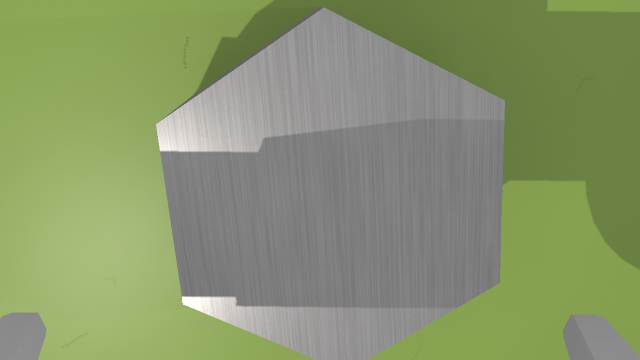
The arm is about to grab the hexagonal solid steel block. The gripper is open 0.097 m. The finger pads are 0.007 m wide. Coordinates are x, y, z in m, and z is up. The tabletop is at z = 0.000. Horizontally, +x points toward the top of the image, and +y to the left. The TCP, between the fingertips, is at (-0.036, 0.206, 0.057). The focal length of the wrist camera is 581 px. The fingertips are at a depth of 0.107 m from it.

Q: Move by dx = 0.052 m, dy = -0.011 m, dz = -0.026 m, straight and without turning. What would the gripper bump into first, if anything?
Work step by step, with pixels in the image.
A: Path of the gripper's tip: (307, 321) to (360, 26)
Height above the table: 0.057 m to 0.031 m
Nothing is in the way.
Answer: Nothing

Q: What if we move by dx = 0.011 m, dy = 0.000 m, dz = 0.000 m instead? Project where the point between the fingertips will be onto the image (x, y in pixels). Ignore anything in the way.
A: (306, 266)
